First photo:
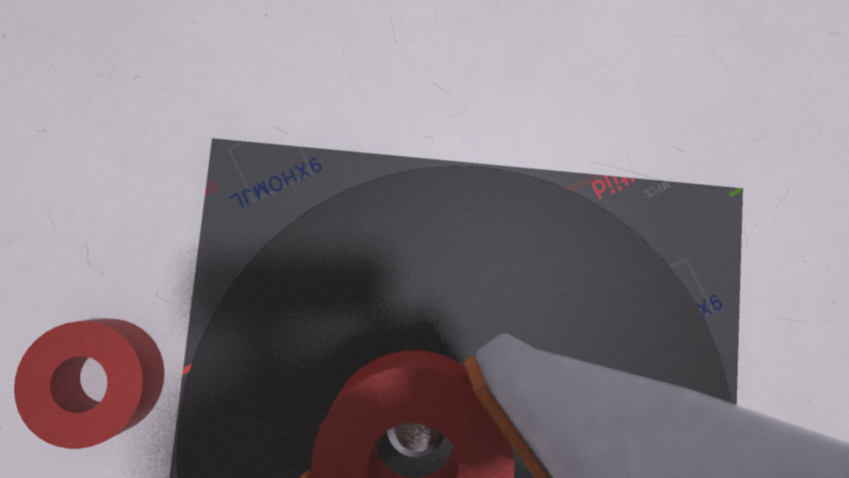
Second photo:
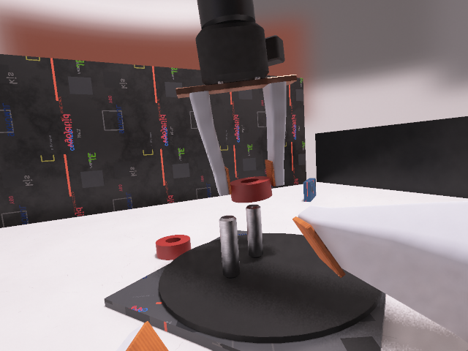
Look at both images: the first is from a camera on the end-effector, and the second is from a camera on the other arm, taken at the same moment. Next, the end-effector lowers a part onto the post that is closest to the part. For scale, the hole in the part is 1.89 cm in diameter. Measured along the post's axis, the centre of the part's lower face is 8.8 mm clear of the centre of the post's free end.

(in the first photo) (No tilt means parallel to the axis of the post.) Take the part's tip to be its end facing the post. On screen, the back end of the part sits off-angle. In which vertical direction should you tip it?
Up
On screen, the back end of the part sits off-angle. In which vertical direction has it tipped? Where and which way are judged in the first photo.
Down
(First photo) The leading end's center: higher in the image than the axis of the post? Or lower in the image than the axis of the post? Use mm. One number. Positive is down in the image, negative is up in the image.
+0.1
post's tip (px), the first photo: (416, 428)
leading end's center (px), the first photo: (414, 438)
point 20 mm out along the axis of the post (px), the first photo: (419, 451)
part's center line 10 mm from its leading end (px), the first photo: (413, 454)
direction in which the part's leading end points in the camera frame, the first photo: [0.00, 0.00, 1.00]
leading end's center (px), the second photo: (251, 197)
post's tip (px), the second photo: (253, 205)
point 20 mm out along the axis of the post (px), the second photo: (252, 186)
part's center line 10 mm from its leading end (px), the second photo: (250, 187)
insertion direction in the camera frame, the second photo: [0.06, 0.99, 0.12]
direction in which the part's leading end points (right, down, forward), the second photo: [0.14, 0.97, 0.18]
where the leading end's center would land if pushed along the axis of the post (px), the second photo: (252, 205)
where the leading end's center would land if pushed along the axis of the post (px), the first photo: (413, 428)
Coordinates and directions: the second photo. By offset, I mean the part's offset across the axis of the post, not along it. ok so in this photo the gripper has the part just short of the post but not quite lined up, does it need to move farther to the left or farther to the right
farther to the right
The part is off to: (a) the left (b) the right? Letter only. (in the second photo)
a
